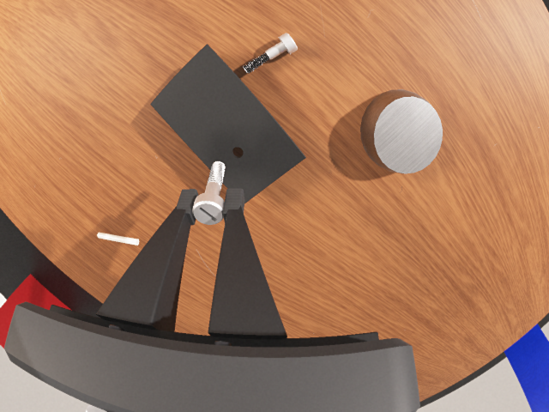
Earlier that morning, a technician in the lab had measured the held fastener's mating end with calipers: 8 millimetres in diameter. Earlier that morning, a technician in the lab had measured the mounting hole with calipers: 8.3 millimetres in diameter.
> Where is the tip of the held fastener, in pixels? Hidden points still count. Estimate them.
(218, 166)

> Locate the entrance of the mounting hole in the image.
(237, 152)

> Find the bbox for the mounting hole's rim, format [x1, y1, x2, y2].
[231, 147, 243, 158]

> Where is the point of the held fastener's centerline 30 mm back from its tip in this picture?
(210, 200)

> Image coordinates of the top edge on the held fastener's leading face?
(217, 161)

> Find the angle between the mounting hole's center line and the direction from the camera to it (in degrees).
19°

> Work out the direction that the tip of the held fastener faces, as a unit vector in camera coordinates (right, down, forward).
[-0.04, -0.67, 0.74]

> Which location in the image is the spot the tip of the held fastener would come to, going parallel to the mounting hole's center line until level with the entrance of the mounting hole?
(231, 151)

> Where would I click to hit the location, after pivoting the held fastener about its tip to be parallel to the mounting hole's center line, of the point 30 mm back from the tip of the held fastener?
(202, 186)

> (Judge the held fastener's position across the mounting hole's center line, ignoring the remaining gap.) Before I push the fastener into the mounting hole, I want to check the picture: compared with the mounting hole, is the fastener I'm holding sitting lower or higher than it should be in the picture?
higher

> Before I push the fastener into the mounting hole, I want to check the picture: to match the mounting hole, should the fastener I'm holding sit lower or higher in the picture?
lower

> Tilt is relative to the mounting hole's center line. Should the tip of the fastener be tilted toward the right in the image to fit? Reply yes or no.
yes

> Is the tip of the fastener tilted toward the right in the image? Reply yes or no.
no

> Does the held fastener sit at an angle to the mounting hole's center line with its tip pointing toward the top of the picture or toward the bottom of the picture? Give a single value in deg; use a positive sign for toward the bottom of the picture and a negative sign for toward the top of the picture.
-15

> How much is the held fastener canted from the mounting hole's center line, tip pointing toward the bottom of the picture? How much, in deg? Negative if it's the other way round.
-15
